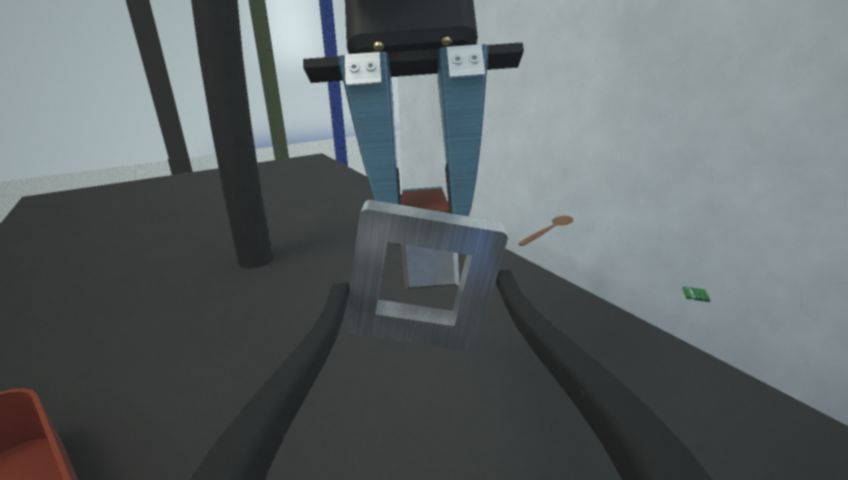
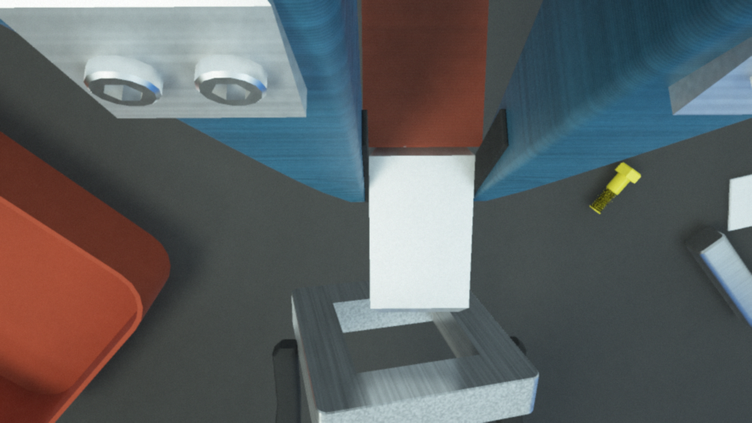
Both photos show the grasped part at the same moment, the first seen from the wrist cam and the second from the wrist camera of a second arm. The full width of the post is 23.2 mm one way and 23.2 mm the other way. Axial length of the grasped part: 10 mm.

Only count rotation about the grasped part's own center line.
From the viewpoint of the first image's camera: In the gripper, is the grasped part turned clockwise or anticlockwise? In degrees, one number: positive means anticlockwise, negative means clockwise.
-14.3
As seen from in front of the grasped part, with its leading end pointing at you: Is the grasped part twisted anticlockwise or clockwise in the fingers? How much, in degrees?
Anticlockwise, 14.3°
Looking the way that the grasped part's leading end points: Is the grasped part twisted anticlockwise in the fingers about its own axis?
No
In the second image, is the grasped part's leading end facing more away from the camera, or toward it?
Toward
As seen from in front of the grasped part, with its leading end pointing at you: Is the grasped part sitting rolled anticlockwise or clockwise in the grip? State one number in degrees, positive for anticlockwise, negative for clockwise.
14.3
